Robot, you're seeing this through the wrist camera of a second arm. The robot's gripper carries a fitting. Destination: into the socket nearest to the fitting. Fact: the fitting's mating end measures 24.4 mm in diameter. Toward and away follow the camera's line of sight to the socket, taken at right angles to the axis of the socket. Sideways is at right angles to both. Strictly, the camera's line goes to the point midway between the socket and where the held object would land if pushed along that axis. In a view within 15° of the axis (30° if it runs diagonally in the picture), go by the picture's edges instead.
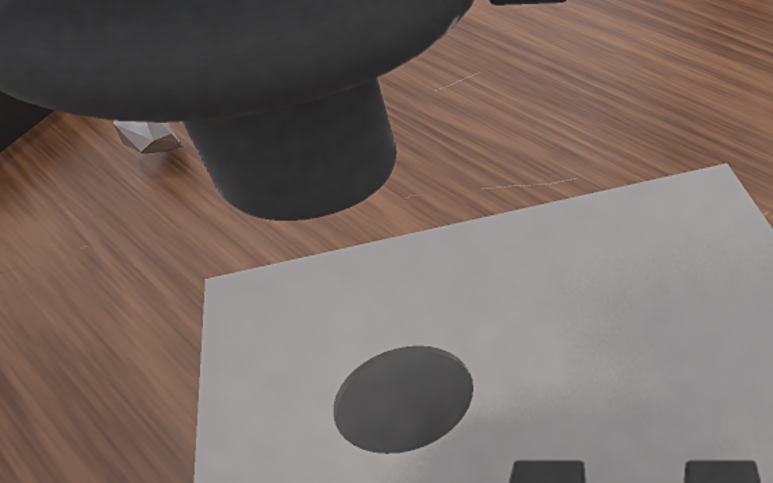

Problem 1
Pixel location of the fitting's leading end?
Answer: (310, 169)
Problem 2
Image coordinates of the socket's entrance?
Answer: (403, 396)
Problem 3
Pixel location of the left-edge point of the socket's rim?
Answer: (335, 423)
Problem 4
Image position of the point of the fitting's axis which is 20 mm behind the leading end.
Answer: (253, 22)
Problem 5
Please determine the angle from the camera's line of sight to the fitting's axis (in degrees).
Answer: 59 degrees
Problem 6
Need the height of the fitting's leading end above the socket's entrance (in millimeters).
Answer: 41.2 mm
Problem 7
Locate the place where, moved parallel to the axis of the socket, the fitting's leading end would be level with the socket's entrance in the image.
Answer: (394, 364)
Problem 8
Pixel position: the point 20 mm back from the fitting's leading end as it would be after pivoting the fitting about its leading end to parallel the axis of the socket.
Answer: (247, 23)
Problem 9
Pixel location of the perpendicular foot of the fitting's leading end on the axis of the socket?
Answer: (318, 202)
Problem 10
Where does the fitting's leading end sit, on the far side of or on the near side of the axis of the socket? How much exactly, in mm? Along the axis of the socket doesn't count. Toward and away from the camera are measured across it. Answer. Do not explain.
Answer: Far side, 8.2 mm
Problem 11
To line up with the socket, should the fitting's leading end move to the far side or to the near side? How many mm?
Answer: Near side, 8.2 mm
